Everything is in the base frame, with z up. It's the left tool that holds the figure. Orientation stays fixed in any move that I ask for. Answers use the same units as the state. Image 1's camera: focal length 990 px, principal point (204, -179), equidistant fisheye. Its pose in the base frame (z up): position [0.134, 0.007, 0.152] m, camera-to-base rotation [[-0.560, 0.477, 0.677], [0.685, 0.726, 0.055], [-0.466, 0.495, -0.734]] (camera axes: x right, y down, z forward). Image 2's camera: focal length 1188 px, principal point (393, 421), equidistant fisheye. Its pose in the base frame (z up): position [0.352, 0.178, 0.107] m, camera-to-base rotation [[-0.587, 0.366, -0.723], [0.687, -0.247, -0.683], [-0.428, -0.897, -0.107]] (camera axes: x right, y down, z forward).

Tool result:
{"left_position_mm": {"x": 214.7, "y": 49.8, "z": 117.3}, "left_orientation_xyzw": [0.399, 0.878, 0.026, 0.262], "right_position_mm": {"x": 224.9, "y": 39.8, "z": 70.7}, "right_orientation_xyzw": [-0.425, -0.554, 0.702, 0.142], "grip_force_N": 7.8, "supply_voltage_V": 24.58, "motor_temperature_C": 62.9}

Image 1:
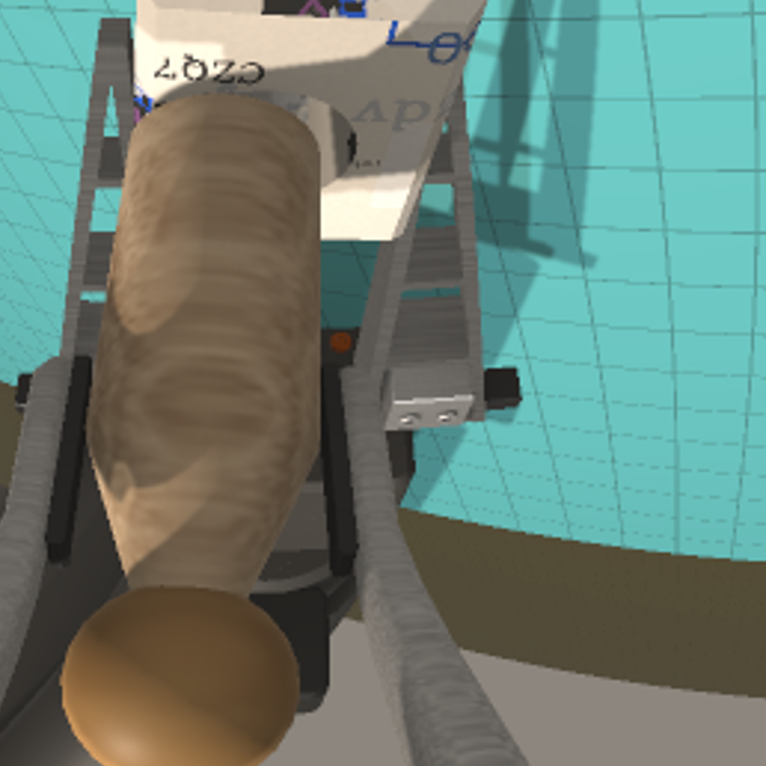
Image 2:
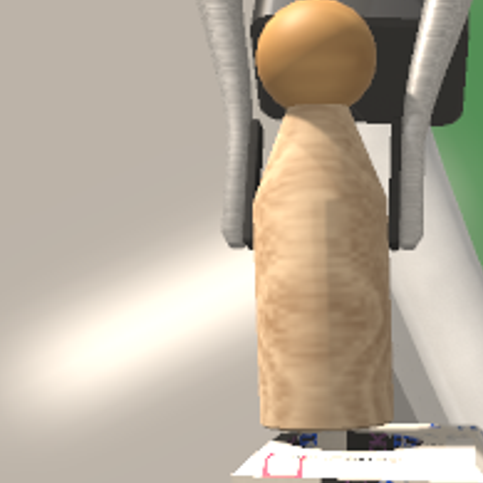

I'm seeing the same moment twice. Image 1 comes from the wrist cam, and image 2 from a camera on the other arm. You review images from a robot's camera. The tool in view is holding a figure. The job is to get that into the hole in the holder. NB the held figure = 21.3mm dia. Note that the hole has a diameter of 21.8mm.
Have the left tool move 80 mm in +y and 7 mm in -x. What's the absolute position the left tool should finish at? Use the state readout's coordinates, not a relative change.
{"x": 207.7, "y": 129.8, "z": 117.3}
